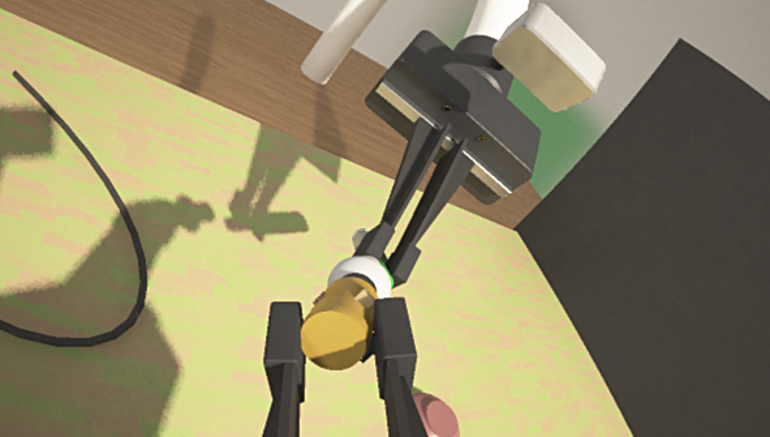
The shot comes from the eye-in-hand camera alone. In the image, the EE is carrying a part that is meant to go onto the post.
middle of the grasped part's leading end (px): x=366, y=270
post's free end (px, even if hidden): x=383, y=284
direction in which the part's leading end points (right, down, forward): [0.17, 0.03, 0.99]
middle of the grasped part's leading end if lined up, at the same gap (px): x=385, y=289
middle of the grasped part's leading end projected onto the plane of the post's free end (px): x=364, y=265
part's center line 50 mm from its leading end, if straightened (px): x=377, y=302

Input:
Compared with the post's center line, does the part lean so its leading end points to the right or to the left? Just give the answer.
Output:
right

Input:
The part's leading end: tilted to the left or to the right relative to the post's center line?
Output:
right

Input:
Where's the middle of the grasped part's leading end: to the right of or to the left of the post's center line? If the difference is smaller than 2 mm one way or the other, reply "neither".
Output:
left

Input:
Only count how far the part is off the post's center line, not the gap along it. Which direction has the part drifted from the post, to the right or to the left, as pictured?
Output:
It has drifted to the left.

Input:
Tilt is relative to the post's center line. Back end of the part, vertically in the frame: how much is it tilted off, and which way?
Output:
1.8°, down

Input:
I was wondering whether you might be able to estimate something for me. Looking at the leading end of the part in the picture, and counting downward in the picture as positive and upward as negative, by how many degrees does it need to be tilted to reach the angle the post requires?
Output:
+1.8°

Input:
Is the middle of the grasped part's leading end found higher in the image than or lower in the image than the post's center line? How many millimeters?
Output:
higher, 9.6 mm

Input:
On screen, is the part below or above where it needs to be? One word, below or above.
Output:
above
